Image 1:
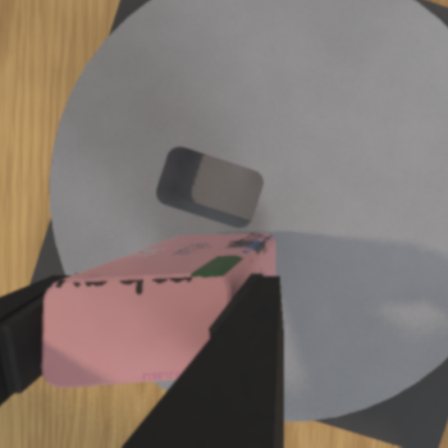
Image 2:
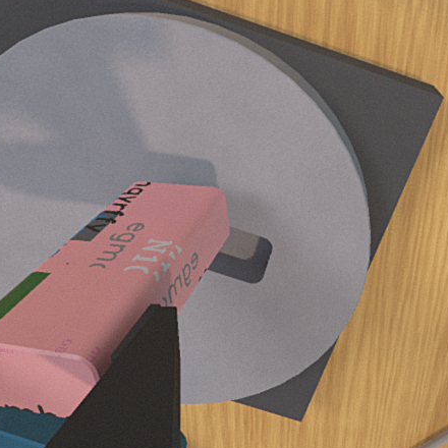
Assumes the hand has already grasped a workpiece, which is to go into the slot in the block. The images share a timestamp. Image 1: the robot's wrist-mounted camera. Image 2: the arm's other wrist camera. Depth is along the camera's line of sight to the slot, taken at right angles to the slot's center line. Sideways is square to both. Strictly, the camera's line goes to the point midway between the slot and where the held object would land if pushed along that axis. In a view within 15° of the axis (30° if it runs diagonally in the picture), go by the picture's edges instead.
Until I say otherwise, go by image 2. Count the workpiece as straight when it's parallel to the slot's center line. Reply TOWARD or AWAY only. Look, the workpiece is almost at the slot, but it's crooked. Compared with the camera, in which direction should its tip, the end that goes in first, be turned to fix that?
AWAY

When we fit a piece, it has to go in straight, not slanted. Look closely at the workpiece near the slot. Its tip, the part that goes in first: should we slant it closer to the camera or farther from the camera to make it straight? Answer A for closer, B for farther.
B

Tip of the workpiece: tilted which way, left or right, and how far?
3° to the right

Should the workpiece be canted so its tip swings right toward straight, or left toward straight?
Left

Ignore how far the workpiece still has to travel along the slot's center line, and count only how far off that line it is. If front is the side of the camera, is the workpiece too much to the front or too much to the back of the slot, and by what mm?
Too much to the front, 13 mm.

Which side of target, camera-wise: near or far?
Near.

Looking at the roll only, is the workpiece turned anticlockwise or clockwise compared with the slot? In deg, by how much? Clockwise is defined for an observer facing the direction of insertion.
19 degrees anticlockwise

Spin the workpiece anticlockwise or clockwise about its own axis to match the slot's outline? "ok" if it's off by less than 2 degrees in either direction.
Clockwise
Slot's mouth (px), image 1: (209, 187)
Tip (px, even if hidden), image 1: (222, 264)
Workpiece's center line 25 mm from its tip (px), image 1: (198, 283)
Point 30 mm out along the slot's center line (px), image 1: (161, 203)
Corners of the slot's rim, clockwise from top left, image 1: (171, 142), (267, 174), (248, 231), (152, 200)
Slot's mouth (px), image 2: (224, 250)
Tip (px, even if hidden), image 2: (181, 209)
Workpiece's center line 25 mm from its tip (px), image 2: (135, 262)
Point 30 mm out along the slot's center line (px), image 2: (196, 307)
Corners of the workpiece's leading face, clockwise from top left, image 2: (132, 181), (223, 188), (229, 237), (143, 229)
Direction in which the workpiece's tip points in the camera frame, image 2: [0.20, -0.45, 0.87]
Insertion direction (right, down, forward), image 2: [0.07, -0.37, 0.93]
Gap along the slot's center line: 12 mm
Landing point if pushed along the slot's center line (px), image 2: (194, 193)
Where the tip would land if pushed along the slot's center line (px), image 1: (237, 253)
